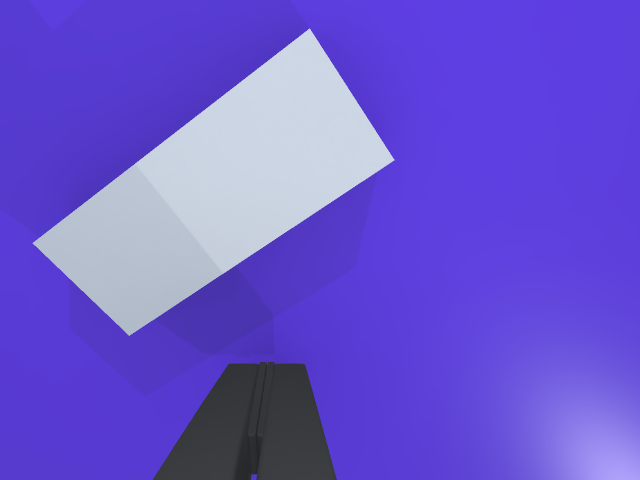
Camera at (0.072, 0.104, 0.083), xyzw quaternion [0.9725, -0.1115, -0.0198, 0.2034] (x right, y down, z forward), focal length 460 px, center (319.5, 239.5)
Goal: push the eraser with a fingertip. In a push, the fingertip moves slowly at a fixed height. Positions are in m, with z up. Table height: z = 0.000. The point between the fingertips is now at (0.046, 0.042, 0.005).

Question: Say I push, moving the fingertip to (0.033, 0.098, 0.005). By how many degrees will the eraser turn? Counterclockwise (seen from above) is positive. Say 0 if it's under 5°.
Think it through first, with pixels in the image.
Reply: The push goes from (268, 379) to (103, 136).
In the image, it goes mostly up.
The center of mass is at (214, 191).
The push's line passes left of the center of mass.
Pushing up, left of the center of mass, turns it clockwise.
Answer: -60

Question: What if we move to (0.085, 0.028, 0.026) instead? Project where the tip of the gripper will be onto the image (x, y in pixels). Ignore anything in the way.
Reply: (488, 478)
